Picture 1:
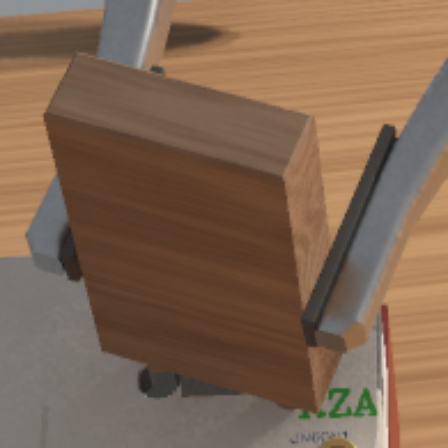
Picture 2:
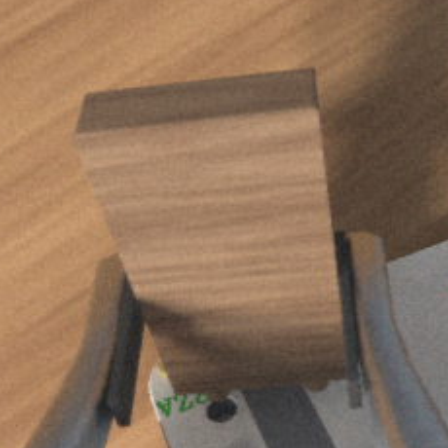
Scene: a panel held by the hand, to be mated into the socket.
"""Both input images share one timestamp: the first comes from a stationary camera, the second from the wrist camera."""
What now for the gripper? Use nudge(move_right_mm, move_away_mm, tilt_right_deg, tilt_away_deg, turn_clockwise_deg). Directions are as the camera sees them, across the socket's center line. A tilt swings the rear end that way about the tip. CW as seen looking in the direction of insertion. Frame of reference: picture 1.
nudge(0.1, 0.3, 0, 0, -21)
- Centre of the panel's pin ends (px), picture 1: [227, 377]
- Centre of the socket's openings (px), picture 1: [227, 375]
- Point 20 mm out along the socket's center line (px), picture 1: [211, 292]
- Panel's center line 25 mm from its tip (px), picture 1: [207, 272]
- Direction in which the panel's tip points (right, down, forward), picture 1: [0.03, 0.63, 0.78]
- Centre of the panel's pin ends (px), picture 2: [267, 388]
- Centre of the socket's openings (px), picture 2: [268, 390]
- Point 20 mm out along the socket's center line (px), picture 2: [249, 314]
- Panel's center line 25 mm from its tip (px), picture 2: [242, 289]
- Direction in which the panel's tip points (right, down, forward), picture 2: [0.10, 0.66, 0.74]
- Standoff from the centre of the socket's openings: 0.0 cm
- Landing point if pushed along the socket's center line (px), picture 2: [267, 388]
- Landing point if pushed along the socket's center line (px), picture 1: [227, 378]
